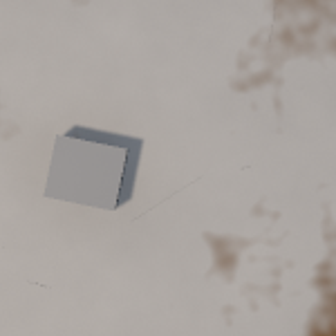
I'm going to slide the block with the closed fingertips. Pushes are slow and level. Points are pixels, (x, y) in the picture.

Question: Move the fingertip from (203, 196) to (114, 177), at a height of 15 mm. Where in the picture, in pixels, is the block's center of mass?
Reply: (87, 172)

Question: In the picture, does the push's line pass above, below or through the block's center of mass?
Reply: Through it

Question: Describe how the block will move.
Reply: It slides along with almost no turn.
